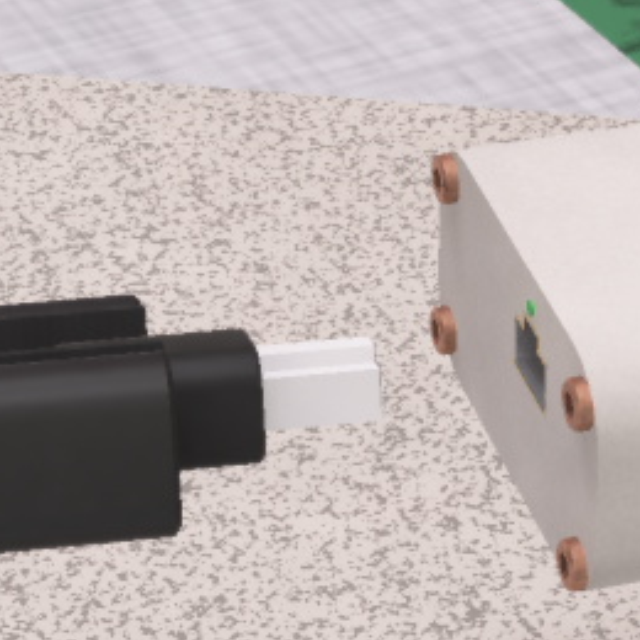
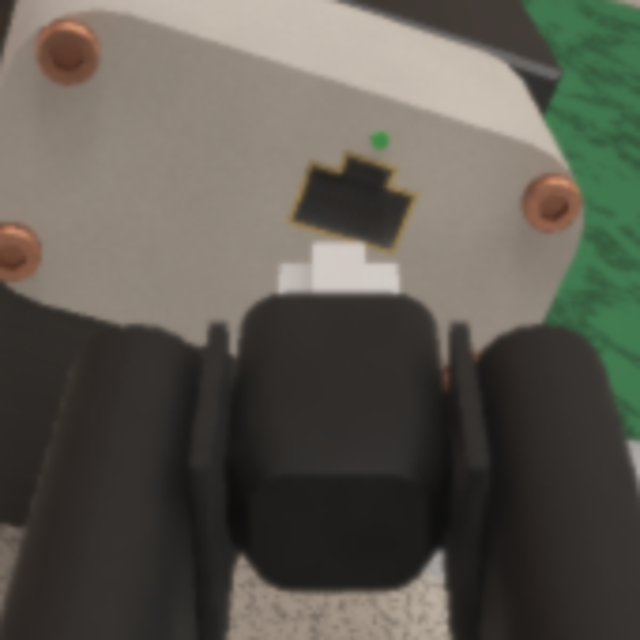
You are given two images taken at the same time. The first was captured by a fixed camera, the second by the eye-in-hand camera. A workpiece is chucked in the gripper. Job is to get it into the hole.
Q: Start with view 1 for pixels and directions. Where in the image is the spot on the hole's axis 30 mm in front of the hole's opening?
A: (297, 401)
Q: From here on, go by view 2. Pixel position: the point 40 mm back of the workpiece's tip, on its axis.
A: (338, 507)
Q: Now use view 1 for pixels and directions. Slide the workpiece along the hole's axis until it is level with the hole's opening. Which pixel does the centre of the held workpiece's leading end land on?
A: (522, 361)
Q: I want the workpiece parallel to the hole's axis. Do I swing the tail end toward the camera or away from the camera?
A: toward
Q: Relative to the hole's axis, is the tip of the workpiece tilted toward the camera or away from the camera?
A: toward
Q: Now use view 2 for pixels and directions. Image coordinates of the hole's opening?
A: (352, 208)
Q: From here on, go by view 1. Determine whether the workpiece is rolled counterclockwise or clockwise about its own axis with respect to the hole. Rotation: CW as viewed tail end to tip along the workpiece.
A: counterclockwise
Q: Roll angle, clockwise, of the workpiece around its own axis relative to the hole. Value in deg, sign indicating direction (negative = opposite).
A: -20
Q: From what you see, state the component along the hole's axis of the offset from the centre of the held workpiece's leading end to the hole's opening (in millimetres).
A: 19 mm
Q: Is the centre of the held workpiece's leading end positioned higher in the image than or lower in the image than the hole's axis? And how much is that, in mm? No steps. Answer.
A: higher, 1 mm
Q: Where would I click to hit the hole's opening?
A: (530, 365)
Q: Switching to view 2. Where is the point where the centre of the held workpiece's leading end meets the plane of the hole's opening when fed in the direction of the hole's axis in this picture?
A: (321, 211)
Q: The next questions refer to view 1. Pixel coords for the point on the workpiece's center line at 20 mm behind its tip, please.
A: (214, 398)
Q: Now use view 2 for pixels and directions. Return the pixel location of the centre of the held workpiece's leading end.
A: (338, 292)
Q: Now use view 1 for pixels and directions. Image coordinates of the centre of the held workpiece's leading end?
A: (374, 383)
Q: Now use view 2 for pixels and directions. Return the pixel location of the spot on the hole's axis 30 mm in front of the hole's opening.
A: (386, 341)
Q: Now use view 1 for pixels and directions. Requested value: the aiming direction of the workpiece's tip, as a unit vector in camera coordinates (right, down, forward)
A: [0.98, -0.08, 0.16]
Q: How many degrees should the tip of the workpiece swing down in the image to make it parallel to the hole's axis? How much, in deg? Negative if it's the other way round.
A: -4
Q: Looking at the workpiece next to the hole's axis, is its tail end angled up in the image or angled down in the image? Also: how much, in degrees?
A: up, 4°
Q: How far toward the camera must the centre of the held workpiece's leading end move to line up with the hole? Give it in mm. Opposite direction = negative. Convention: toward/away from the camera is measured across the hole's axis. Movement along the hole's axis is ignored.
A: 3
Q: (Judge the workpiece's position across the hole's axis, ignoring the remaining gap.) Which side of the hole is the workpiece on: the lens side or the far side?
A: the far side
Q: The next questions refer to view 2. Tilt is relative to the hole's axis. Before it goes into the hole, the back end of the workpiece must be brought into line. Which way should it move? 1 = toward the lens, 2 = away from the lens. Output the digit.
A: 2
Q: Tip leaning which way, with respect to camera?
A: Away from the camera.
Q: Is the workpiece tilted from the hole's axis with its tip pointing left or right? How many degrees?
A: right, 5°
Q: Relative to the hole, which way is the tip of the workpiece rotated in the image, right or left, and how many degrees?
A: Right, 5 degrees
